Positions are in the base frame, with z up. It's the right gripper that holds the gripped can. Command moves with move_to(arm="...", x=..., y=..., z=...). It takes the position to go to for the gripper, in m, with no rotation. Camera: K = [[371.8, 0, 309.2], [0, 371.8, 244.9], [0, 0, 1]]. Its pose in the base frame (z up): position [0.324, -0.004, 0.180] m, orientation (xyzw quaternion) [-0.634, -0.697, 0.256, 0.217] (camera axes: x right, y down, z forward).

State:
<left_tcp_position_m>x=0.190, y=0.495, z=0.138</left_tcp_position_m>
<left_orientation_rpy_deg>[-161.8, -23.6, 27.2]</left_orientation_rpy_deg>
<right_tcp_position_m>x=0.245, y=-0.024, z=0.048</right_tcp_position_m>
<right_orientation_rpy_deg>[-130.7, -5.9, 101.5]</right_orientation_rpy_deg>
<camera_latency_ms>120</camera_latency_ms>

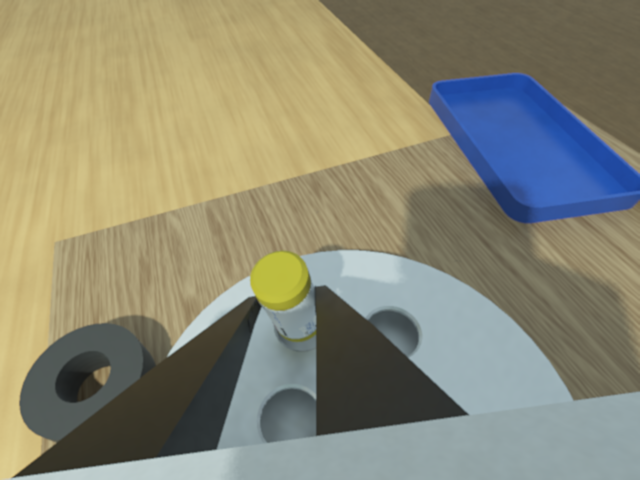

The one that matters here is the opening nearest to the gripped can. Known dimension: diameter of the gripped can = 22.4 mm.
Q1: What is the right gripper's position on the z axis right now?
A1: 0.048 m

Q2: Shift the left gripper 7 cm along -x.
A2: move_to(arm="left", x=0.120, y=0.495, z=0.138)

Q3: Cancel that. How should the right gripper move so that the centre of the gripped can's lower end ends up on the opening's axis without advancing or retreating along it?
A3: move_to(arm="right", x=0.245, y=-0.023, z=0.048)
